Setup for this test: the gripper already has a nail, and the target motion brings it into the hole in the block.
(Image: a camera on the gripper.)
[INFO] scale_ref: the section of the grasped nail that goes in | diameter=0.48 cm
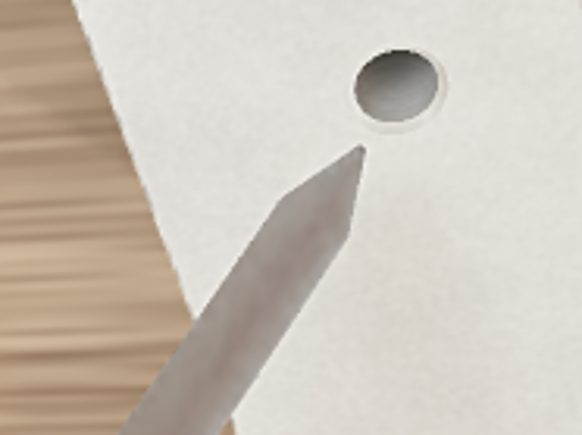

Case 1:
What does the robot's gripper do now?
Swing the nail's back end 23° right and 9° towards the camera, pivoting on its leading end. Shift the nail 2.2 mm right. Then guide it straight in.

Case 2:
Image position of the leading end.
[360, 150]

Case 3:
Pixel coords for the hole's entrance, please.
[396, 91]

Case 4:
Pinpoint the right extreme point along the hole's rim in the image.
[438, 87]

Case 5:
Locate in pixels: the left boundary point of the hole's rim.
[354, 94]

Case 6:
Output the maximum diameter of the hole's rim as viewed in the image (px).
85

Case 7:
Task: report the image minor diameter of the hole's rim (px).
71

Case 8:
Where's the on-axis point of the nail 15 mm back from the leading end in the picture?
[255, 305]

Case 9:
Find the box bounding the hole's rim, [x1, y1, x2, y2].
[354, 54, 438, 127]

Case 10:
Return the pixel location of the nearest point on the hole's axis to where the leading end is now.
[397, 154]

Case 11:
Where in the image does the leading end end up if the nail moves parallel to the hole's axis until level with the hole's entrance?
[361, 87]

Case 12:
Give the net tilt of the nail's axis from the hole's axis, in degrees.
25
